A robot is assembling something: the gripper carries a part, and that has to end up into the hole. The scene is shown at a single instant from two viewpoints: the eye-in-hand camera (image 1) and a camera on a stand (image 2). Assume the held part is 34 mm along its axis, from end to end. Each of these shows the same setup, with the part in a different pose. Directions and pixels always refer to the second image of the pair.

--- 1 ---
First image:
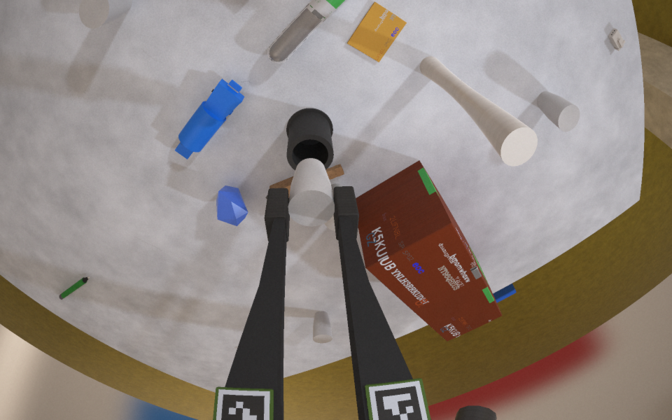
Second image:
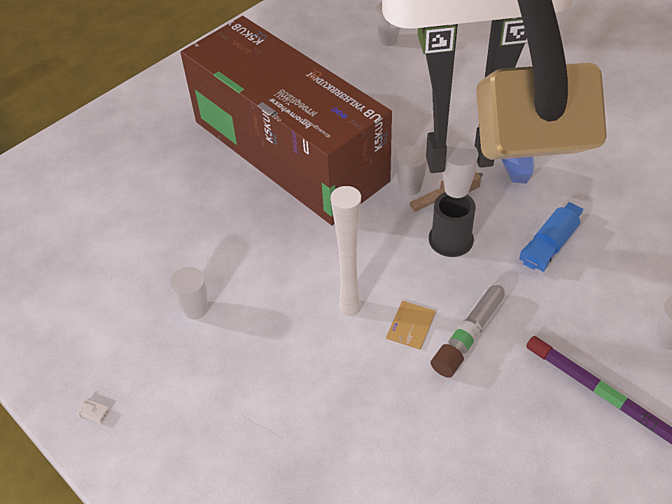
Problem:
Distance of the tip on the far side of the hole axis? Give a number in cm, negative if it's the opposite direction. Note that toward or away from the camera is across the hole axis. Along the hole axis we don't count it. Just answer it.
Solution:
0.00
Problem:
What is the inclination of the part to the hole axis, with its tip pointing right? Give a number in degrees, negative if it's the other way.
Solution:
0

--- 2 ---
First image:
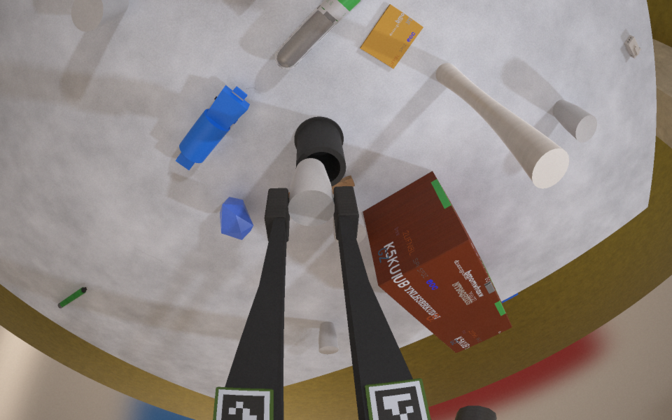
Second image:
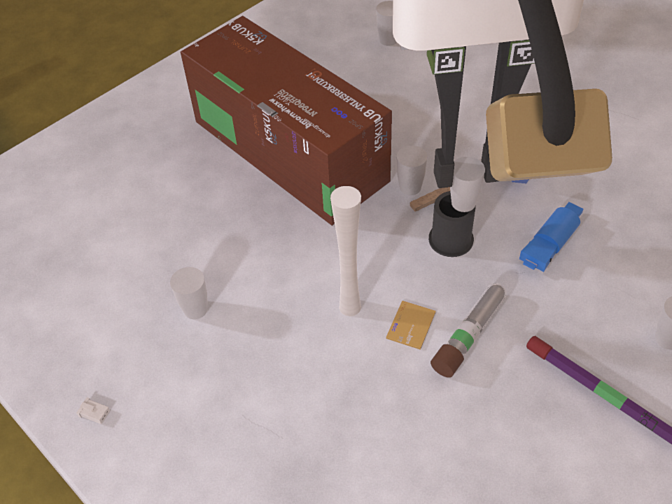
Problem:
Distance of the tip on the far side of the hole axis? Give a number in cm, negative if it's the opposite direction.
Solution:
0.17
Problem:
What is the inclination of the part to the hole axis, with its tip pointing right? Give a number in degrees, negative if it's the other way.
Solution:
0
